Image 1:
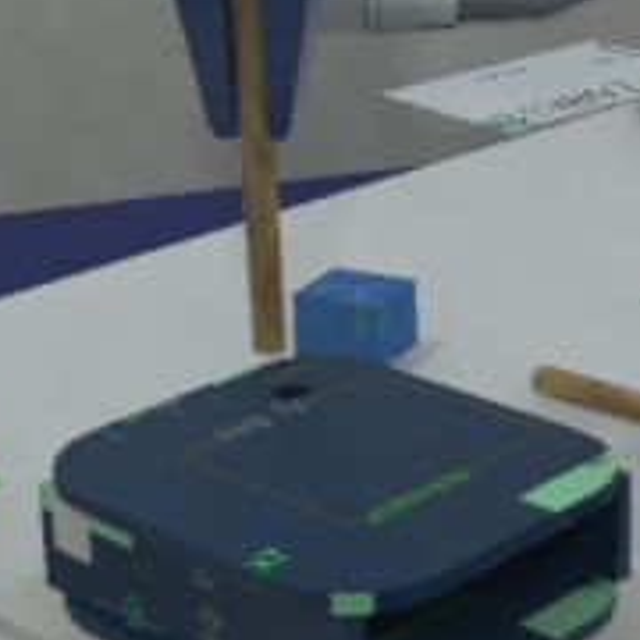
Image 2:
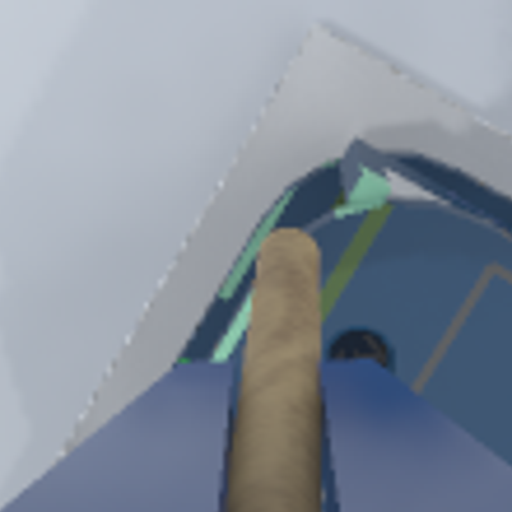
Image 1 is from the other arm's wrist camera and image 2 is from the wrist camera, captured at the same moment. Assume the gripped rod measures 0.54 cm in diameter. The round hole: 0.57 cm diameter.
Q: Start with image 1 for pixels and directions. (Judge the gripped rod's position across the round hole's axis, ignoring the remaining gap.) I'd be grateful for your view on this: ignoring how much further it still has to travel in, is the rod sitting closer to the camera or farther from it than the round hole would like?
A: farther

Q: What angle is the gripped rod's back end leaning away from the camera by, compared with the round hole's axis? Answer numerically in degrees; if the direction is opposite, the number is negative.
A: 2

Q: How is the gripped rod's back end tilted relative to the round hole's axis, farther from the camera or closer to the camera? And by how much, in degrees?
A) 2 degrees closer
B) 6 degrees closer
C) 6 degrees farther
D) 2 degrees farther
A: D

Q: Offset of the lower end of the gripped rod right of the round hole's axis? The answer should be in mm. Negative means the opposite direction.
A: -3.0
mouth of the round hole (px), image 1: [291, 389]
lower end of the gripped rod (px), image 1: [269, 350]
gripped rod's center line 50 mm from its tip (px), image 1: [251, 38]
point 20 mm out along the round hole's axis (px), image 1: [285, 266]
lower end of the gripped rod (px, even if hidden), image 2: [288, 256]
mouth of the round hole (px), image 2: [358, 362]
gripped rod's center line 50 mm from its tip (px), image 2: [275, 468]
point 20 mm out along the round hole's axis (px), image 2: [370, 450]
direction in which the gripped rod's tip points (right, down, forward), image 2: [0.01, -0.11, 0.99]
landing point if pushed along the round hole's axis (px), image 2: [288, 249]
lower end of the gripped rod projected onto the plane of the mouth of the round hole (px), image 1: [270, 361]

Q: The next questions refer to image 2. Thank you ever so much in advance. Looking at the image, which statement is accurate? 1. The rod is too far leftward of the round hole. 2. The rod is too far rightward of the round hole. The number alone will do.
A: 1

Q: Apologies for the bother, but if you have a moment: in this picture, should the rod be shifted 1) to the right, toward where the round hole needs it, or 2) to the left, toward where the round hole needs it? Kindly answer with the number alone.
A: 1

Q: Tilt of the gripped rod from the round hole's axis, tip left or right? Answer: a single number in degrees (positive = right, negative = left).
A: 1
